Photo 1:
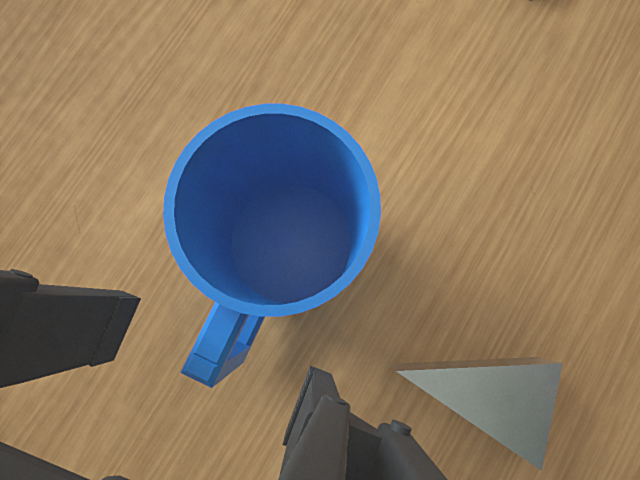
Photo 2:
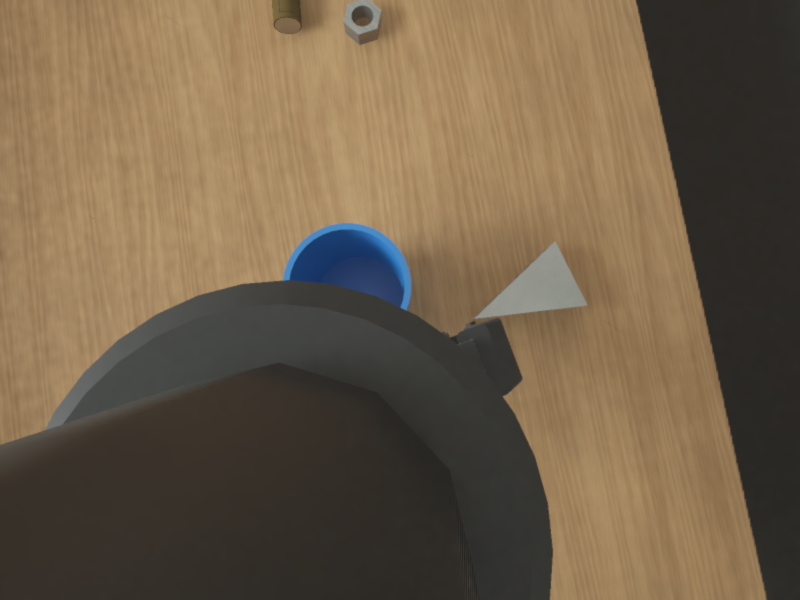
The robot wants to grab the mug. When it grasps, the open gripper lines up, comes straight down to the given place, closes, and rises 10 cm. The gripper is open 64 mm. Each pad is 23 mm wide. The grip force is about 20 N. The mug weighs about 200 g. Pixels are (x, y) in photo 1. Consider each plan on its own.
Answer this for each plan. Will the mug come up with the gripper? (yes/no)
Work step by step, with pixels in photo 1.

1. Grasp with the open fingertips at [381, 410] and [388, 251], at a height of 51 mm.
Way in: a finger hits the mug at [377, 234].
Answer: no

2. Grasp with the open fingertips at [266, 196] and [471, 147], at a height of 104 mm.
Way in: clear.
Between the pads: nothing. They close 10 mm short of it.
Answer: no

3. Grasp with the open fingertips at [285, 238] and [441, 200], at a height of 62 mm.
Way in: clear.
The fingers overlap it by 32 mm from their tips.
Width at the pads: 7 mm
Once gripped, the pads press on it head-on.
Weight: about 200 g
Center of mass: [279, 245], 36 mm horizontally from the middle of where it's gripped
The pads can hold that.
Answer: yes

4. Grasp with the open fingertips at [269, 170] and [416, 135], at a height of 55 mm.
Way in: a finger hits the mug at [248, 116].
Answer: no
